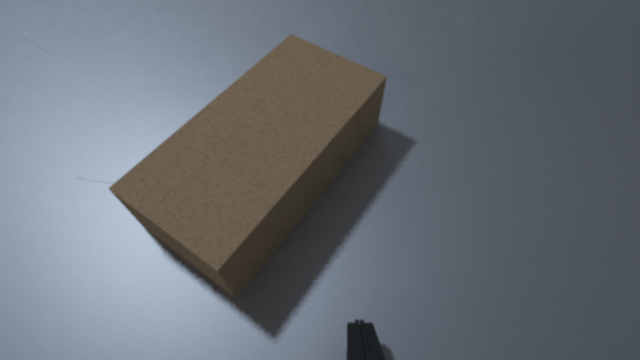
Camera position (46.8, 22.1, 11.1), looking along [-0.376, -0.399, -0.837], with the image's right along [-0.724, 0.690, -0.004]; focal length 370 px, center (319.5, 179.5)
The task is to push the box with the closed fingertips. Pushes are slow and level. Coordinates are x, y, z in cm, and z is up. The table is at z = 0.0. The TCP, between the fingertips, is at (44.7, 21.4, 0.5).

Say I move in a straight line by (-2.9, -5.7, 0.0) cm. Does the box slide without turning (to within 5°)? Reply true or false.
false
